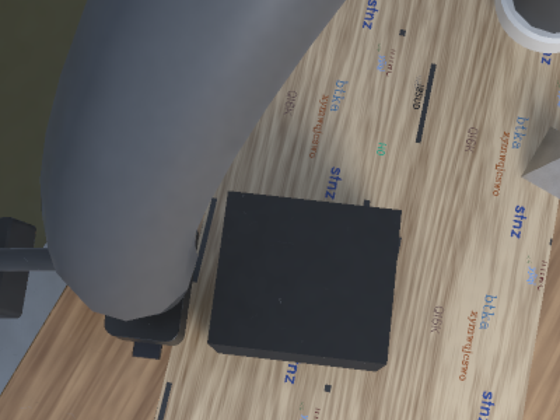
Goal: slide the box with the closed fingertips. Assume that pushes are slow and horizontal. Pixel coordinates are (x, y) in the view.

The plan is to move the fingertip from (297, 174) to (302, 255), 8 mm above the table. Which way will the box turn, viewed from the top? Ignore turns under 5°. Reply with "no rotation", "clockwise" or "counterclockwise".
no rotation
